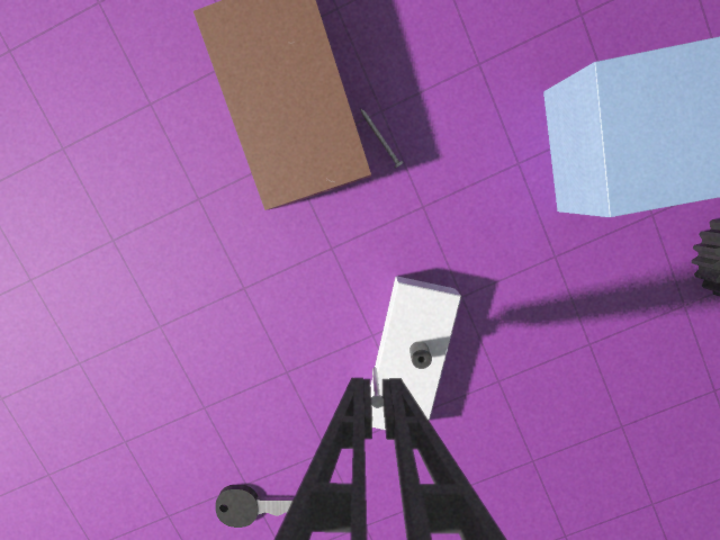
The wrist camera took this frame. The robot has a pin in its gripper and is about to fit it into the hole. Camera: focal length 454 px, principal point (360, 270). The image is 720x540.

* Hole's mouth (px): (421, 359)
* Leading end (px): (374, 366)
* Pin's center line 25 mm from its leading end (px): (377, 399)
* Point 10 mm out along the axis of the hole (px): (424, 370)
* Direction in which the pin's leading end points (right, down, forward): [0.00, -0.19, 0.98]
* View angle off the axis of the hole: 21.8°
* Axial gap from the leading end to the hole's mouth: 6 mm
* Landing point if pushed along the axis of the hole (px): (374, 360)
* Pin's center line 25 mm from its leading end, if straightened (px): (374, 397)
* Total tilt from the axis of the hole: 2.0°
